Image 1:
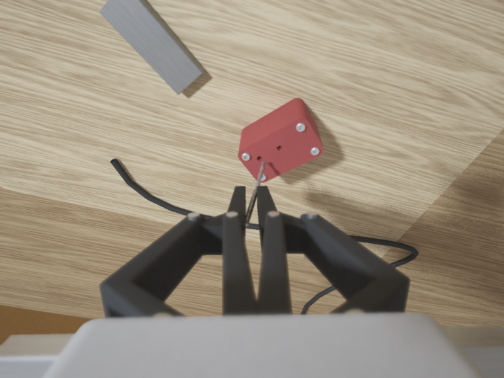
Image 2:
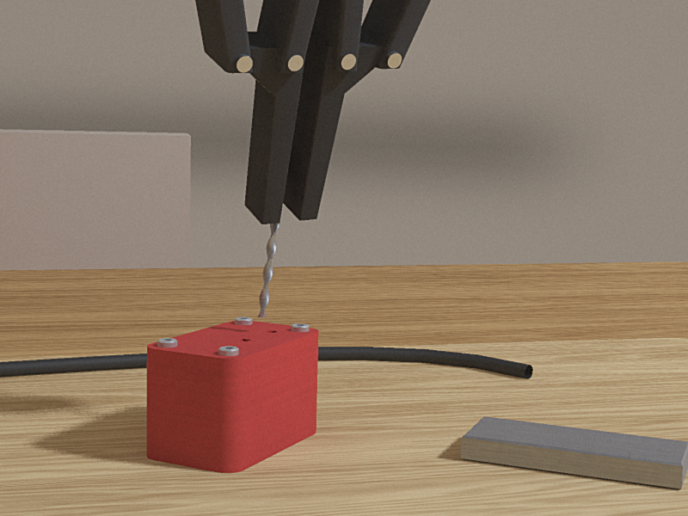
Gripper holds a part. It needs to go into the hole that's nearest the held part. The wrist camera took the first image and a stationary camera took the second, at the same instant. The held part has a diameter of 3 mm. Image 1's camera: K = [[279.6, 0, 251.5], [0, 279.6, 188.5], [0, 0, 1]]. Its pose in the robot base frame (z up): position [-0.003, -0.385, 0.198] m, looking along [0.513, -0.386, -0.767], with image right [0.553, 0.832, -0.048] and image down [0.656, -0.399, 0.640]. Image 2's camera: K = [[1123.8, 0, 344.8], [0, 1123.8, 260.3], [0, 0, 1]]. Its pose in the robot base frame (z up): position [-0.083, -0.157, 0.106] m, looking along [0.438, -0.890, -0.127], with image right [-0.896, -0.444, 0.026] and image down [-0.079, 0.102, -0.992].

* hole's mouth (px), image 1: (259, 158)
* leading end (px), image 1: (264, 162)
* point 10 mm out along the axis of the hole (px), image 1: (259, 167)
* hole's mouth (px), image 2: (271, 331)
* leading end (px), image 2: (261, 317)
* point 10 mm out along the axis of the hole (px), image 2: (271, 298)
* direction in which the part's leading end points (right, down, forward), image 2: [-0.14, 0.99, -0.01]
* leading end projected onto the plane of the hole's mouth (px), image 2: (261, 332)
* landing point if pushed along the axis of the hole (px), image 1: (264, 158)
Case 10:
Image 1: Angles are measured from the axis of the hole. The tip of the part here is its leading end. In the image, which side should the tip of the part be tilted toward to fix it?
Left
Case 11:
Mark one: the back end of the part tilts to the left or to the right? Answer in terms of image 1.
left
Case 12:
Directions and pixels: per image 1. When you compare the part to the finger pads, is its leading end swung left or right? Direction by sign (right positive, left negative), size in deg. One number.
13
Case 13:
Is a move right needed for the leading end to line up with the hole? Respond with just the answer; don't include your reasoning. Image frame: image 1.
no
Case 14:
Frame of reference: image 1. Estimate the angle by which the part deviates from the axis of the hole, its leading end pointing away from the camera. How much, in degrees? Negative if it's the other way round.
-3
